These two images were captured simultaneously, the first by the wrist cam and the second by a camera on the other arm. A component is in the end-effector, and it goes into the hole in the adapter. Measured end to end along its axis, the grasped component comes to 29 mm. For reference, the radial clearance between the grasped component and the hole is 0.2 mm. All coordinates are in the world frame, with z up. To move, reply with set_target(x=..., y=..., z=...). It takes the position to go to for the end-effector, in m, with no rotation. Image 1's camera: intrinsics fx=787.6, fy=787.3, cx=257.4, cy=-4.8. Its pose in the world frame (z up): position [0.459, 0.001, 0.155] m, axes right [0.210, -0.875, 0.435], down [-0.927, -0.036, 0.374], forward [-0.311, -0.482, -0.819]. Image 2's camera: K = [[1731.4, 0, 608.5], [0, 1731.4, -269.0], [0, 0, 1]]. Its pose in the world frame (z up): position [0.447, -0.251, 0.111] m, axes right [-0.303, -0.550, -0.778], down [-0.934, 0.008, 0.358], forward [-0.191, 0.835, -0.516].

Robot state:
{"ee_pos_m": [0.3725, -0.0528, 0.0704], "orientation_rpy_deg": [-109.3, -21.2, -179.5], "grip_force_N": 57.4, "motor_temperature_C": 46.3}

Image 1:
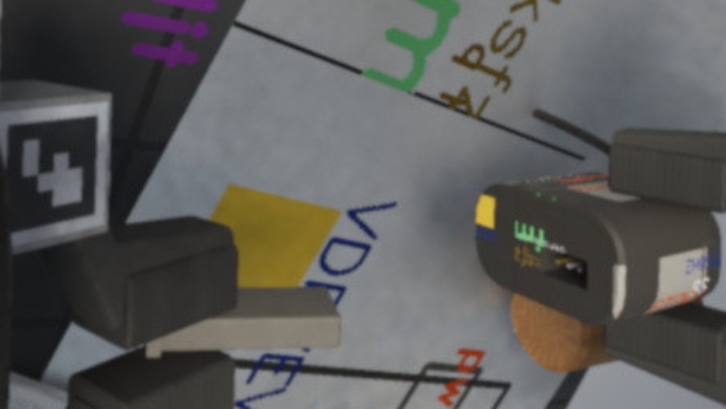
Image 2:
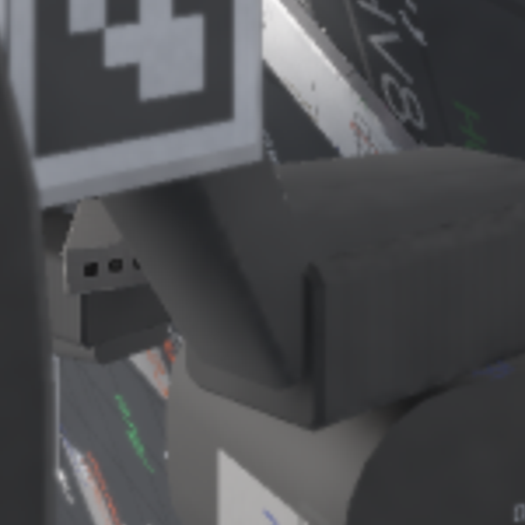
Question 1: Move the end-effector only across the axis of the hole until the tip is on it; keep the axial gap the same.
set_target(x=0.3737, y=-0.0528, z=0.0717)
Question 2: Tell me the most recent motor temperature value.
46.3 C
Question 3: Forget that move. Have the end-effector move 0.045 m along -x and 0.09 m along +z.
set_target(x=0.3275, y=-0.0528, z=0.1604)
